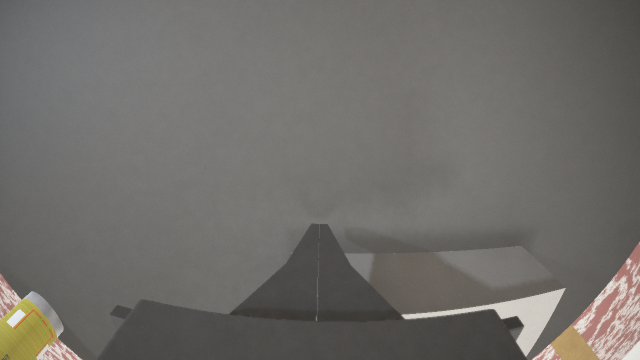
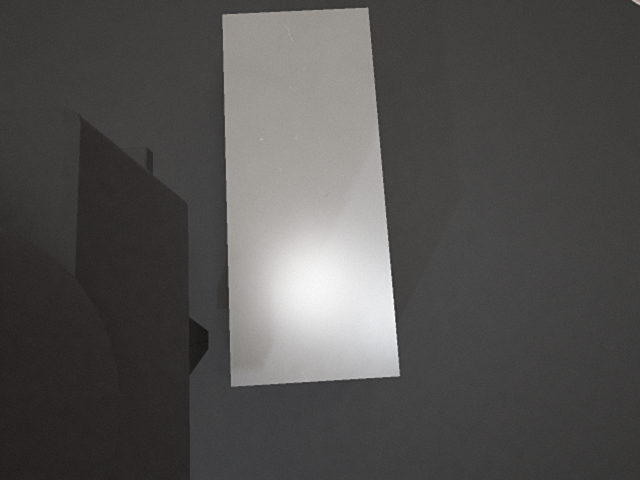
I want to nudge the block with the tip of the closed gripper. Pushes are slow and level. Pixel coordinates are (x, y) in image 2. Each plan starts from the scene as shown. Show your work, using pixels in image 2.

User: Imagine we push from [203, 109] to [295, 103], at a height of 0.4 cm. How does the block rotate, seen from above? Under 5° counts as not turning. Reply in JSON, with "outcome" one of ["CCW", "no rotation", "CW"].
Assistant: Center of mass: [306, 198]
Looking along the push, its line passes 5.9 cm left of the center of mass.
Pushing on the left turns it clockwise.
Answer: {"outcome": "CW"}

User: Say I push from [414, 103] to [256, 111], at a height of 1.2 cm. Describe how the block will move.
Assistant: Center of mass: [306, 198]
Looking along the push, its line passes 5.1 cm right of the center of mass.
Pushing on the right turns it counterclockwise.
Answer: It slides, and turns counterclockwise by about 35° (seen from above).

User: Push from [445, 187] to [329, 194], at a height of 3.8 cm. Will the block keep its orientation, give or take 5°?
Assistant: Center of mass: [306, 198]
Looking along the push, its line passes 0.2 cm left of the center of mass.
That leaves almost no lever to turn it.
Answer: Yes.

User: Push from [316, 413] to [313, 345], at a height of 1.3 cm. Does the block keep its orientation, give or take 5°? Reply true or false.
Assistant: Center of mass: [306, 198]
Looking along the push, its line passes 0.1 cm left of the center of mass.
That leaves almost no lever to turn it.
Answer: true

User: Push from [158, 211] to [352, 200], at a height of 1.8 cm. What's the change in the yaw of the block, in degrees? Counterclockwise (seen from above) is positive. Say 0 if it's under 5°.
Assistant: Center of mass: [306, 198]
The line of the push goes through the center of mass.
That leaves almost no lever to turn it.
Answer: 0

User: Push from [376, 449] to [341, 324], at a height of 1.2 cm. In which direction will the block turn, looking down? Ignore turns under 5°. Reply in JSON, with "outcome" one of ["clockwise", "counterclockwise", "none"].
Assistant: Center of mass: [306, 198]
The line of the push goes through the center of mass.
That leaves almost no lever to turn it.
Answer: {"outcome": "none"}

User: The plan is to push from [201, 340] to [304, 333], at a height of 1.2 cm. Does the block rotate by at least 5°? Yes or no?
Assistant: Center of mass: [306, 198]
Looking along the push, its line passes 6.2 cm right of the center of mass.
Pushing on the right turns it counterclockwise.
Answer: Yes

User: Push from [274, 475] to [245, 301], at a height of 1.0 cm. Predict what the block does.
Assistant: Center of mass: [306, 198]
Looking along the push, its line passes 3.8 cm left of the center of mass.
Pushing on the left turns it clockwise.
Answer: It slides, and turns clockwise by about 10° (seen from above).
